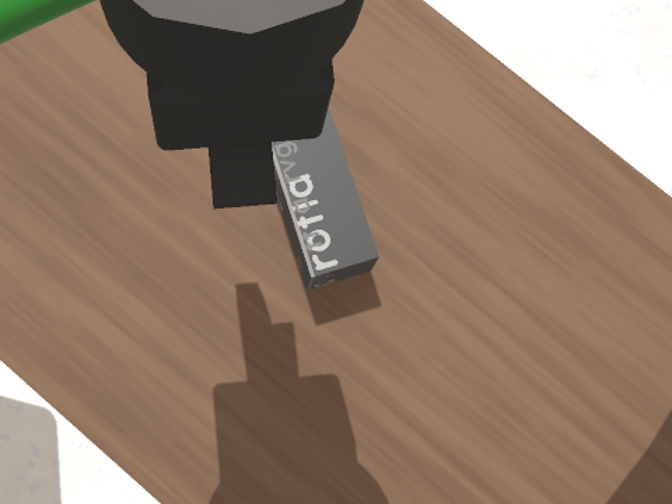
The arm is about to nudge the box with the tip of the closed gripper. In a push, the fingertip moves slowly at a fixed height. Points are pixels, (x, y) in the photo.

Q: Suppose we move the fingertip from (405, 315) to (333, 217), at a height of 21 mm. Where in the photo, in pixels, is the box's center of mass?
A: (317, 200)

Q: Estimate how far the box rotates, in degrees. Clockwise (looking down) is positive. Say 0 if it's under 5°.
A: 0
